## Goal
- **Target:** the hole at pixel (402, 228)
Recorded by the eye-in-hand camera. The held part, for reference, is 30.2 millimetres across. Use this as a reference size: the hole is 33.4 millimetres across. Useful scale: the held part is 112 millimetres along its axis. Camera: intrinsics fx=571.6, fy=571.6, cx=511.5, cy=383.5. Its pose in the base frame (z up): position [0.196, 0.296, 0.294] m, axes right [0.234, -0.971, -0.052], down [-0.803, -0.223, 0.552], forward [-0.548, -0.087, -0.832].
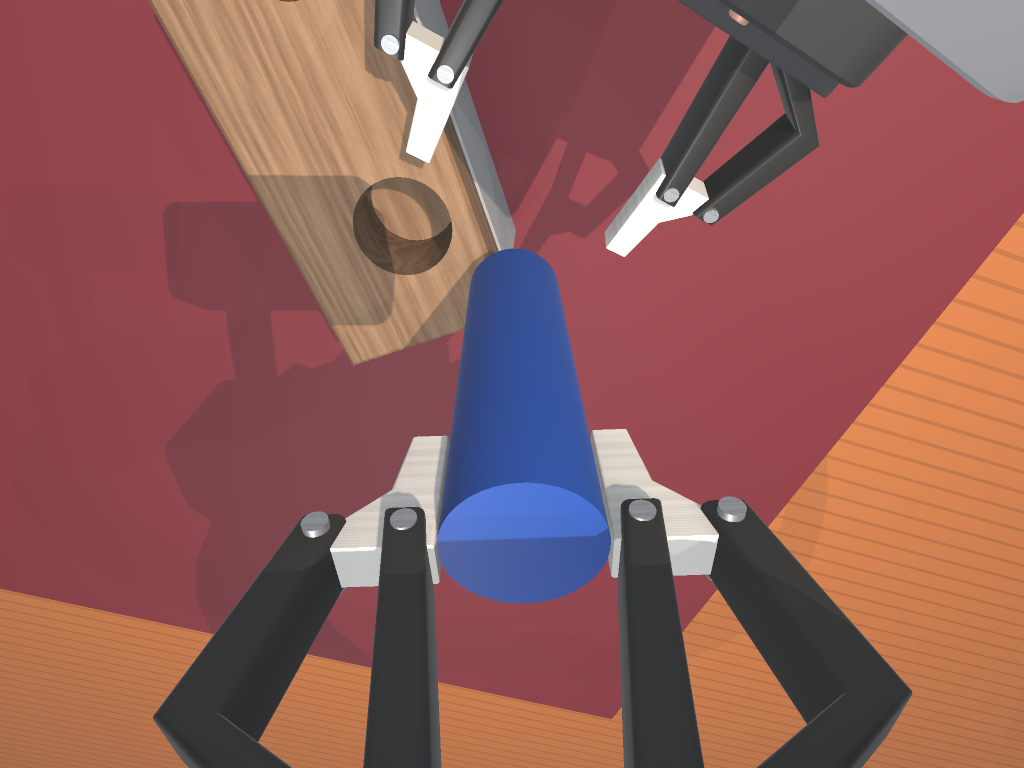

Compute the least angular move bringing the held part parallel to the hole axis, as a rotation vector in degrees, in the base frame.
[2, 1, 0]
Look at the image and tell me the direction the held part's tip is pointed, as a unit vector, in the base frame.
[-0.04, 0.06, -1.00]
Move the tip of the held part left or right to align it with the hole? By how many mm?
39 mm left
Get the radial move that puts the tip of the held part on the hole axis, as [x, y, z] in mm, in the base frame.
[9.4, 40.3, 3.2]
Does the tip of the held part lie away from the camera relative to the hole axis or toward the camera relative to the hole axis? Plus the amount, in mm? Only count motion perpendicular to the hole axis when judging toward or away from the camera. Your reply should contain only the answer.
14 mm away
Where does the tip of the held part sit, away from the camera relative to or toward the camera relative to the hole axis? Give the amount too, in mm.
14 mm away
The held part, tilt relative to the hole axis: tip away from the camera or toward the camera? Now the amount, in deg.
1 deg toward
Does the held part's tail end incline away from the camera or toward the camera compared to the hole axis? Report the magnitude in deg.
1 deg away
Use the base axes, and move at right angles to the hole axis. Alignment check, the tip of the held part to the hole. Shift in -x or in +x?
+x
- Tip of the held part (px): [514, 291]
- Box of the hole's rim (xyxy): [352, 177, 452, 275]
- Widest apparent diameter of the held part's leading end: 89 px
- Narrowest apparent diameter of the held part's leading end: 82 px
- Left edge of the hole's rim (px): [352, 222]
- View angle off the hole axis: 18 deg
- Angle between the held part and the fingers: 0 deg
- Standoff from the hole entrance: 13 mm
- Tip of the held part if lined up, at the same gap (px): [398, 239]
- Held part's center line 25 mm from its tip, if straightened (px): [518, 323]
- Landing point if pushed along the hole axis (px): [512, 278]
